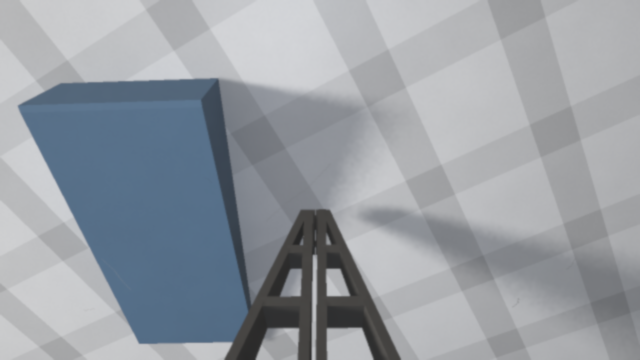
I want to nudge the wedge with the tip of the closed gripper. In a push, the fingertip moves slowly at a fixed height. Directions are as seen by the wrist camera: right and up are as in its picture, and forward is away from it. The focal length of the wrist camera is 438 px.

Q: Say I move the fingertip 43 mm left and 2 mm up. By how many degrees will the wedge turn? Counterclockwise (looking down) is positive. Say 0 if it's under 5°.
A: 0
